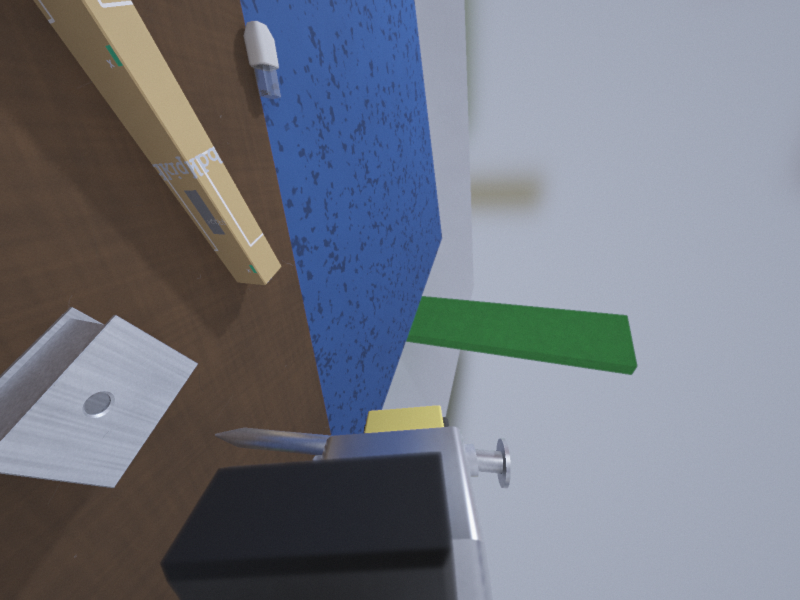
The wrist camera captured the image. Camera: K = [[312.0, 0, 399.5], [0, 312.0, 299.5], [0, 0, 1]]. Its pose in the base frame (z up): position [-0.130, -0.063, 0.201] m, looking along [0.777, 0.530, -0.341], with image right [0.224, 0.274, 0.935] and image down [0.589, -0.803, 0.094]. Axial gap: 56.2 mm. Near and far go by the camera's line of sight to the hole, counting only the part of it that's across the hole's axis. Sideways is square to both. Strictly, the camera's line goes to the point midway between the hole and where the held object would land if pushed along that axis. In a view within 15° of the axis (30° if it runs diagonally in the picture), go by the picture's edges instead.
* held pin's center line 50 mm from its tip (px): (397, 452)
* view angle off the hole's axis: 32 degrees
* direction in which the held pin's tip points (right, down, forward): [-0.99, -0.05, 0.10]
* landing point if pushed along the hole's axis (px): (92, 394)
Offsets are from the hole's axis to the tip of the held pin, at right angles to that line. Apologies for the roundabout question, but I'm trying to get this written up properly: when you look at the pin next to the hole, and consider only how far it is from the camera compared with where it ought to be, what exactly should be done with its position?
Move it farther from the camera
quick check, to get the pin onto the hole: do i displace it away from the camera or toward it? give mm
away from the camera, 4 mm
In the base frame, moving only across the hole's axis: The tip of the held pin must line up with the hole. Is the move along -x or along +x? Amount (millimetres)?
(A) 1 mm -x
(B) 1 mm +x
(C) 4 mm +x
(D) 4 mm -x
C
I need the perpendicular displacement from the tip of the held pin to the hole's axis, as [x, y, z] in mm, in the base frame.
[4.0, -2.1, 0.0]
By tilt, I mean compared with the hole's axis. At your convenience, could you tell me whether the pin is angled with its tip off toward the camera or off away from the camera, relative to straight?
Toward
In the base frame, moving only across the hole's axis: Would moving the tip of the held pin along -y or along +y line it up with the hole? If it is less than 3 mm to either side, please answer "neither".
neither
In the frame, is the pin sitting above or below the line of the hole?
Above
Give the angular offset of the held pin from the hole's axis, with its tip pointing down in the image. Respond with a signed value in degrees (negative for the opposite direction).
10
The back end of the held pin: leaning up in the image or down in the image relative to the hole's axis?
up
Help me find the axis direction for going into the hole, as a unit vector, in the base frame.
[0.00, 0.00, -1.00]
